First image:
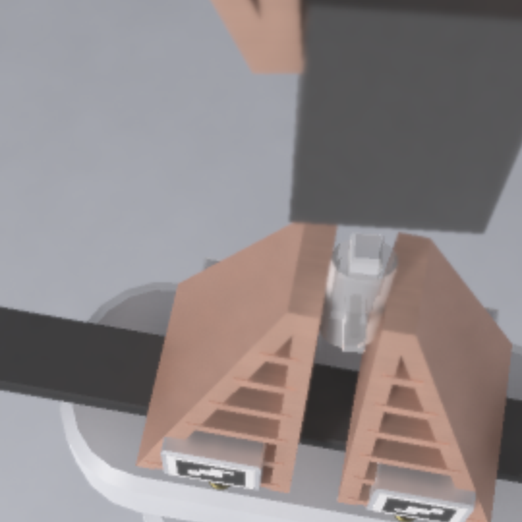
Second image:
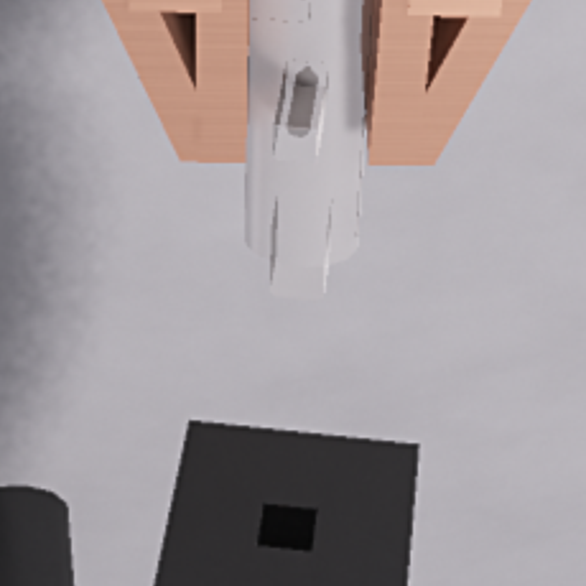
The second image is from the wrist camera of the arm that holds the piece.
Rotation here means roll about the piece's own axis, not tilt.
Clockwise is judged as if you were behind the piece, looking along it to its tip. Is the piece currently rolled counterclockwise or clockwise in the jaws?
Clockwise
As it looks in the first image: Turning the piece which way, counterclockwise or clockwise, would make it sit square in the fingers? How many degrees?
Clockwise, 7°
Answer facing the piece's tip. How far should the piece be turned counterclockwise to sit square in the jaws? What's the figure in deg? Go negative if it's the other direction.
-7
